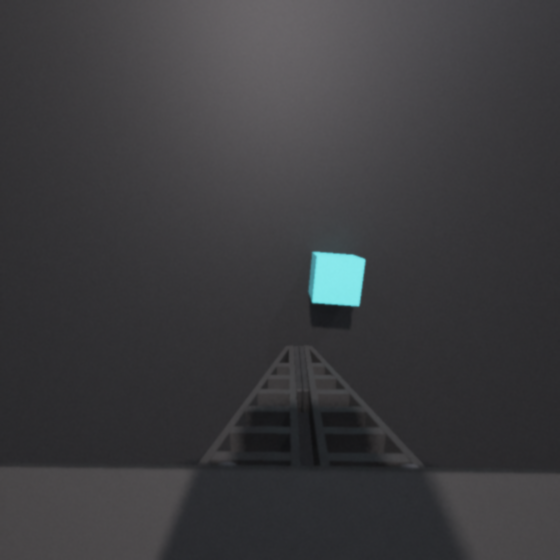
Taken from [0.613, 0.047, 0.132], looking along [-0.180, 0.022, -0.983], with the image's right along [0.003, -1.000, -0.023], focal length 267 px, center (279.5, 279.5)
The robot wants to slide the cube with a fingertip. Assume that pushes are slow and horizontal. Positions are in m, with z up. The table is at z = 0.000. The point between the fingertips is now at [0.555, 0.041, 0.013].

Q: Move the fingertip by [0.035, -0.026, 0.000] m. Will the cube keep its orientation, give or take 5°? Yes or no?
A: No

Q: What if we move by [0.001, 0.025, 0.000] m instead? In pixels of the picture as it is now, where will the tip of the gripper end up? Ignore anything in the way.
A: [246, 351]

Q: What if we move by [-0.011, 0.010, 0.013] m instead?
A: [275, 393]

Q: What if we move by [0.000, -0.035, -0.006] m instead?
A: [368, 350]
